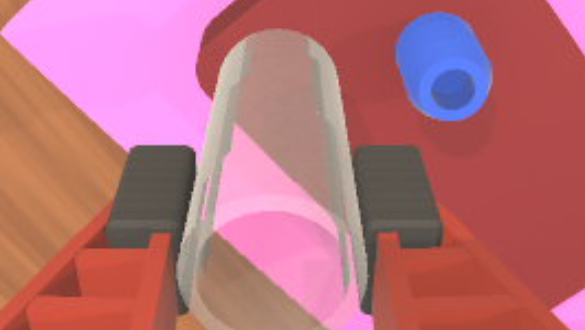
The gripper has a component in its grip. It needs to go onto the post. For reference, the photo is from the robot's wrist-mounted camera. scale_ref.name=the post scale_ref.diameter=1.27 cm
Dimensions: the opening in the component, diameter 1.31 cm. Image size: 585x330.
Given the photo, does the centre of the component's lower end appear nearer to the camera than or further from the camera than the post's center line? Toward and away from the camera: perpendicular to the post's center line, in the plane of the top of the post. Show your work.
Leading end at [278, 85], post at [453, 90]
Gap along the axis ≈ 1.1 mm
Pushed straight on, it lands at [278, 82]
Its miss has a component of 46.5 px nearer to the camera
Scale that way ≈ 6.52 px/mm
Offset = 46.5 / 6.52 = 7.1 mm
Answer: nearer

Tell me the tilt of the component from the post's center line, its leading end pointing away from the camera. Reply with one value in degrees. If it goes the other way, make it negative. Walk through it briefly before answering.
If it were straight, the component would be seen about 26° from end-on
It's seen about 21° from end-on
Its rear end leans 26 - 21 = 5° nearer to the camera, so its leading end points further from the camera
Answer: 5

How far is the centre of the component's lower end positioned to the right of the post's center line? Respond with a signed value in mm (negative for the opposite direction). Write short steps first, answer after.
Leading end at [278, 85], post at [453, 90]
Gap along the axis ≈ 1.1 mm
Pushed straight on, it lands at [278, 82]
Its miss has a component of 169.8 px to the left
Scale that way ≈ 7.31 px/mm
Offset = 169.8 / 7.31 = 23.2 mm
Answer: -23.2
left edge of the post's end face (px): [418, 97]
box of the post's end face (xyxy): [418, 57, 487, 121]
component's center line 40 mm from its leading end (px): [273, 245]
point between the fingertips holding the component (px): [274, 188]
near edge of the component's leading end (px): [262, 30]
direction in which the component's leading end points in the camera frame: [0.00, -0.43, 0.90]
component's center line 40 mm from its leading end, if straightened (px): [280, 278]
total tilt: 5°
